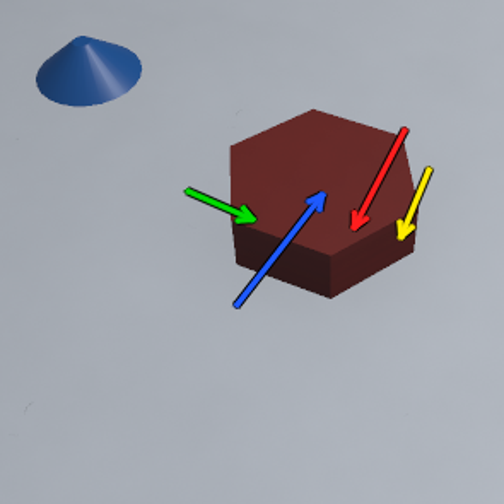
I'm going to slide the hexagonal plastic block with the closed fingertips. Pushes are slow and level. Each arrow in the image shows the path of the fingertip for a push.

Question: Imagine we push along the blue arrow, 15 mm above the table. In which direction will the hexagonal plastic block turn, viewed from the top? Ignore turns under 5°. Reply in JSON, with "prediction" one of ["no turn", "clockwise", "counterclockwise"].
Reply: {"prediction": "no turn"}
